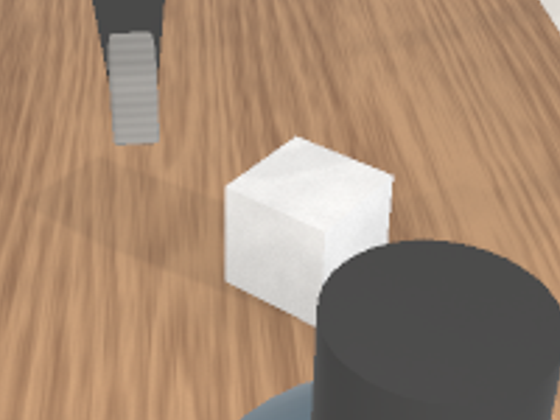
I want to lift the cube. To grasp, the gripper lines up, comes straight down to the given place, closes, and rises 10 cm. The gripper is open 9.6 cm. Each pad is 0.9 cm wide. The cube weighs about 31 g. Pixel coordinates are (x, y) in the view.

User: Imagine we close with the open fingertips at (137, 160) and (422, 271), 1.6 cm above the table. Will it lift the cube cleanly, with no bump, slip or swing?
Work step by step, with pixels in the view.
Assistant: Way in: clear.
The fingers overlap it by 1.7 cm from their tips.
Width at the pads: 3.2 cm
Once gripped, the pads press on it head-on.
Weight: about 31 g
Center of mass: (307, 229), 0.2 cm horizontally from the middle of where it's gripped
The pads can hold that.
Answer: Yes
